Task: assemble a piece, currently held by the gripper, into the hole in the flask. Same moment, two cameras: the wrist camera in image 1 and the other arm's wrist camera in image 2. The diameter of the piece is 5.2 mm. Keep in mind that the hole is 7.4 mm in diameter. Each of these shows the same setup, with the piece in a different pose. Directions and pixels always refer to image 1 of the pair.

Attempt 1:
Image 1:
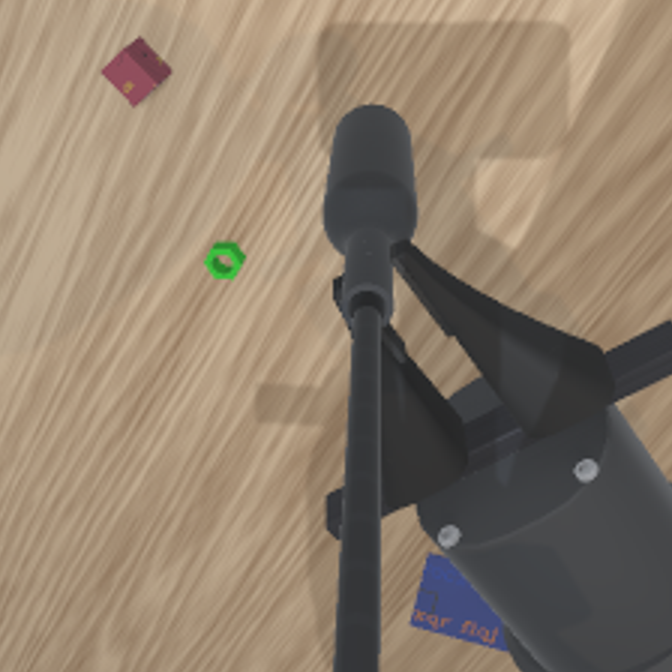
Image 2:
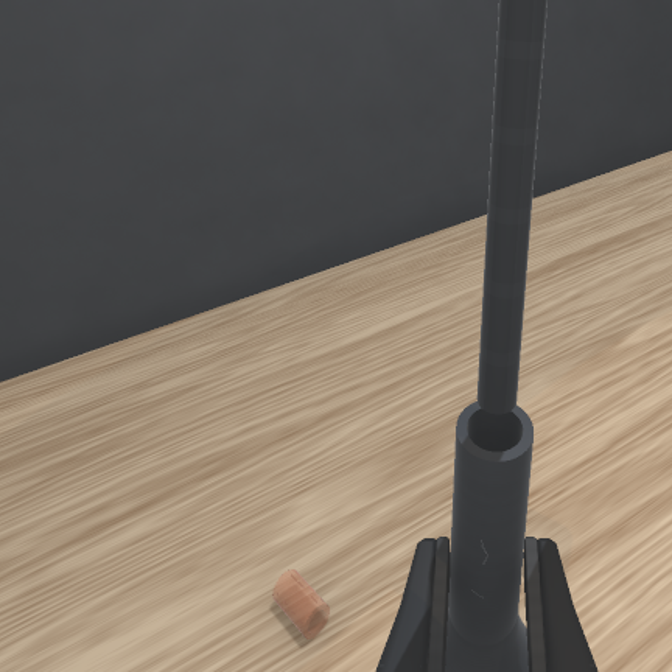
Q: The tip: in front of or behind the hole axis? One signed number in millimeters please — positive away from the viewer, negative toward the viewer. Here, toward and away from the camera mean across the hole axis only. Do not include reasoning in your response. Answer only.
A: 0.0

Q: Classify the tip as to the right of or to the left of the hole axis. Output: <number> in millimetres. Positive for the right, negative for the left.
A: 0.0

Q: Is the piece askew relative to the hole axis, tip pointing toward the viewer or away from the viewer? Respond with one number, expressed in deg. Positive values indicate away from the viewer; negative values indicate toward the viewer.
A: 0

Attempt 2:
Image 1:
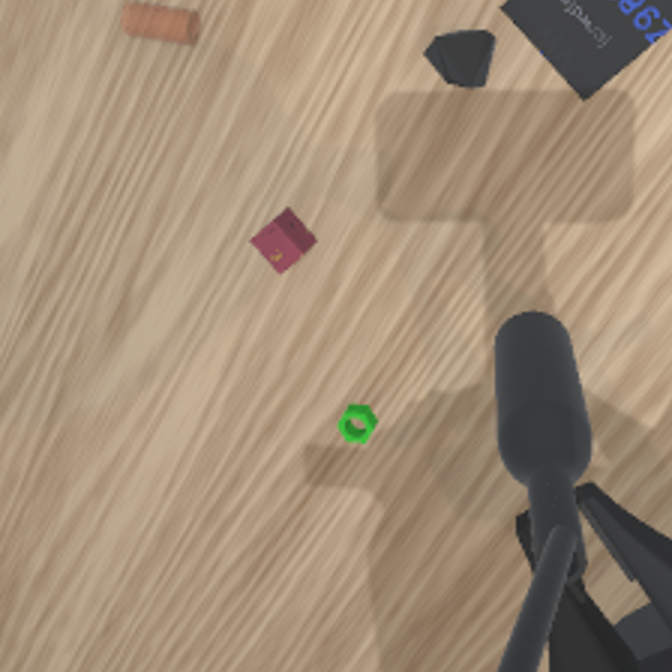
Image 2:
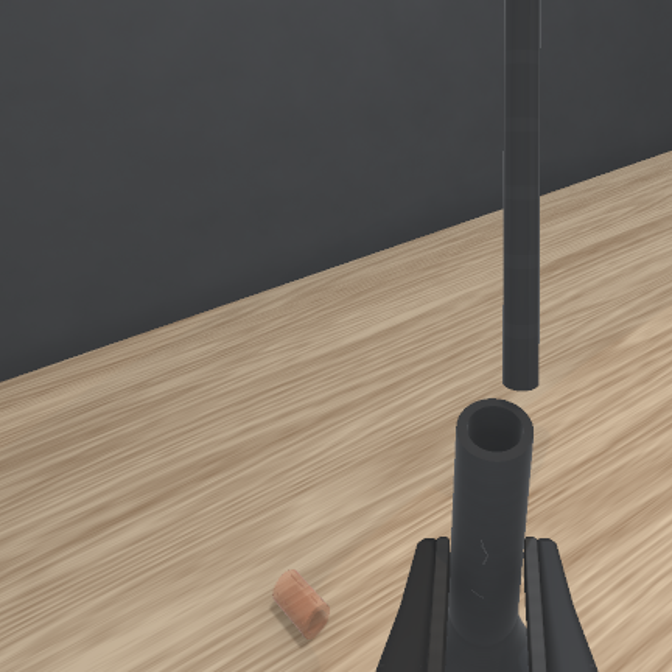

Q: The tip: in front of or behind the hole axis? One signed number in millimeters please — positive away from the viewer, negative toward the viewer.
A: -6.5

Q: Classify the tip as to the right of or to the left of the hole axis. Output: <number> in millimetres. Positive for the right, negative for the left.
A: 1.1

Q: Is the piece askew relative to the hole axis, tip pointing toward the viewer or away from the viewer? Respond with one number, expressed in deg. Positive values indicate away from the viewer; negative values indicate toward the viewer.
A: 14

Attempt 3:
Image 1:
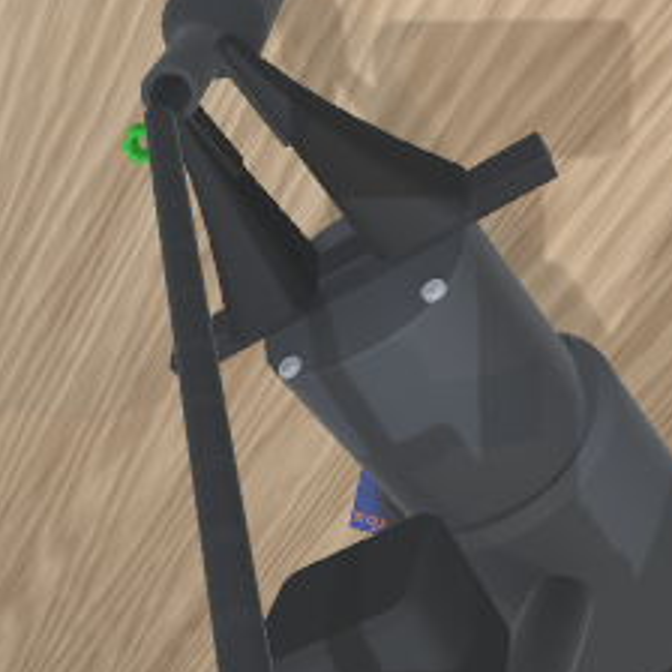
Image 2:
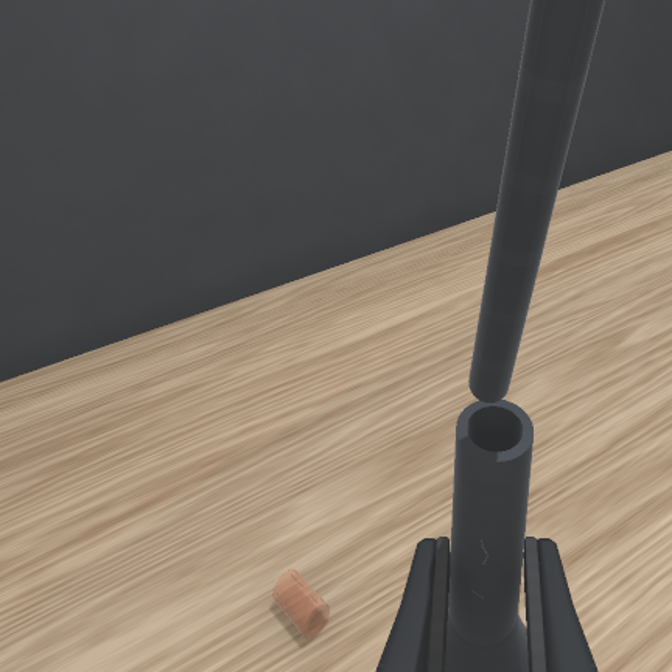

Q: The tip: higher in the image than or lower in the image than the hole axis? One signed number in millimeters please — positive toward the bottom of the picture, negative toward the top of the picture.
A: 1.6

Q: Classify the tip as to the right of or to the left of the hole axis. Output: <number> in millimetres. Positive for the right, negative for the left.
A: -0.4

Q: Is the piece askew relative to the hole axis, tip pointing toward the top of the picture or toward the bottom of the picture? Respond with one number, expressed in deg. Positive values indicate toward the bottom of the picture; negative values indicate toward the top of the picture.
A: -16
